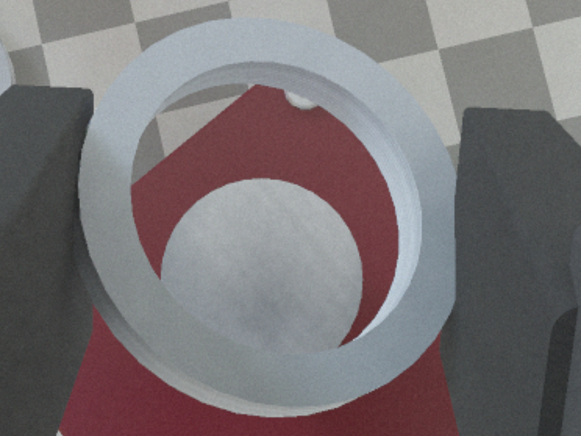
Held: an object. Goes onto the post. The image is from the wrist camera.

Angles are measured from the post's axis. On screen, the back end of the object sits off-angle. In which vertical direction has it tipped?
Up
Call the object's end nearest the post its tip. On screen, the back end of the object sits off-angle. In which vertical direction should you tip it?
Down
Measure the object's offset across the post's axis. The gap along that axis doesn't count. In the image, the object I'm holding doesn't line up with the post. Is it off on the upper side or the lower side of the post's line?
upper
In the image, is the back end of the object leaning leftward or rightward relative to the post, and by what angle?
Rightward, 19.6°
